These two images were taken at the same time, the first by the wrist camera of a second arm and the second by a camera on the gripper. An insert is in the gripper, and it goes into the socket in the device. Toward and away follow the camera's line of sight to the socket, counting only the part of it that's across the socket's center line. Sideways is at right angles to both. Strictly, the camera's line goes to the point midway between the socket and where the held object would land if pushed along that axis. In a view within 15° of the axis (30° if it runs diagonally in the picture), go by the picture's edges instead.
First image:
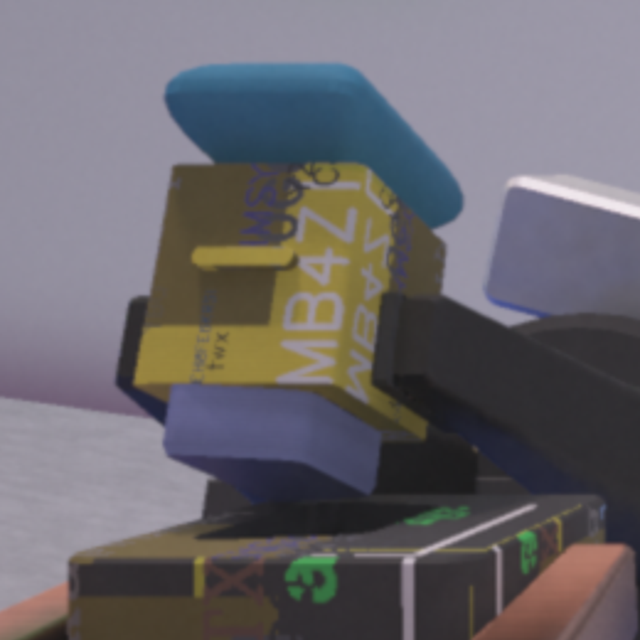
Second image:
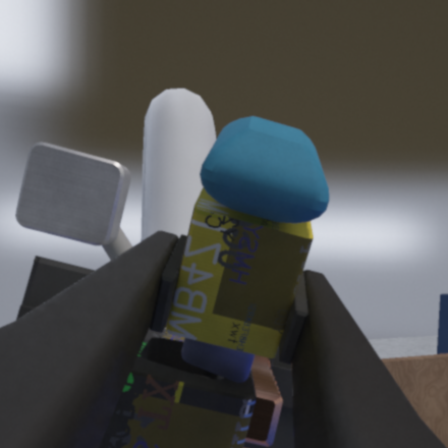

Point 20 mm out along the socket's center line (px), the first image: (329, 324)
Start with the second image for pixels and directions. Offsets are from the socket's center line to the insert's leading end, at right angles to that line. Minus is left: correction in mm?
-5.9 mm
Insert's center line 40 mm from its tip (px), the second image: (271, 148)
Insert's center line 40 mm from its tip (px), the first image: (330, 125)
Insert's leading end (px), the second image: (218, 344)
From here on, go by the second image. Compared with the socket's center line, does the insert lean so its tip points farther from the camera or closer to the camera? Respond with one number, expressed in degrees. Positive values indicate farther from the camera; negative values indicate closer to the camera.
19
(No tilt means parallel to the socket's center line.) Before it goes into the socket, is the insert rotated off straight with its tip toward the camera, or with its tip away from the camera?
It's rotated with its tip away from the camera.
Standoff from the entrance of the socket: 3.9 mm
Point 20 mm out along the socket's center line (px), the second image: (209, 258)
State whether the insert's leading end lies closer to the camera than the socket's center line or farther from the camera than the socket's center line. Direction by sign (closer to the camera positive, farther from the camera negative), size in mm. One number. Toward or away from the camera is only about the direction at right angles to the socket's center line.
1.3
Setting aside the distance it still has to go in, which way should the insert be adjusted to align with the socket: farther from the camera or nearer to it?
Farther
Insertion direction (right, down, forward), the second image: [-0.25, 0.96, 0.08]
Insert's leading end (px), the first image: (279, 479)
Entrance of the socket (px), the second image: (185, 354)
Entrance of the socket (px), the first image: (330, 519)
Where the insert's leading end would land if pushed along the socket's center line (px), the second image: (213, 363)
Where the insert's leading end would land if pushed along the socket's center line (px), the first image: (279, 517)
